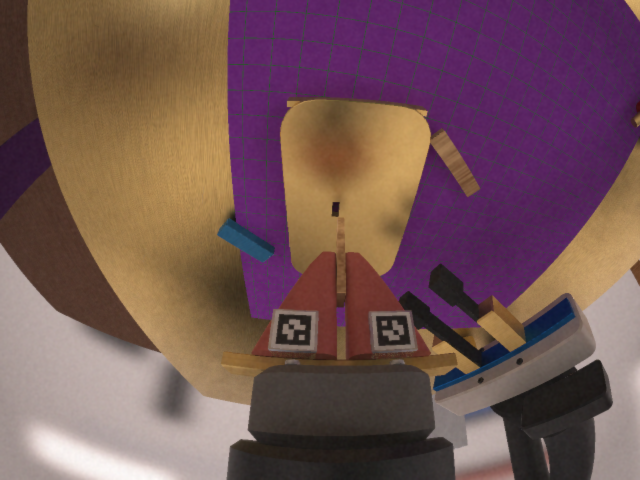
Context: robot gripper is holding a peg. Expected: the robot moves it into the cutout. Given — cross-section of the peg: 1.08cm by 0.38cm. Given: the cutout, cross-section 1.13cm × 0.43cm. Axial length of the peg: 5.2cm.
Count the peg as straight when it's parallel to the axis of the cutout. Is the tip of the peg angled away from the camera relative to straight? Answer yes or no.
yes
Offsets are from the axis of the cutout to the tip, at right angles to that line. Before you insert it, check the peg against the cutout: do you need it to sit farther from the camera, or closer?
Closer
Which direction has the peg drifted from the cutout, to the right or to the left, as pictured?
It has drifted to the right.
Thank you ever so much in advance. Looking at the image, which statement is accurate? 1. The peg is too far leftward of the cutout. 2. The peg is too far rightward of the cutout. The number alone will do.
2
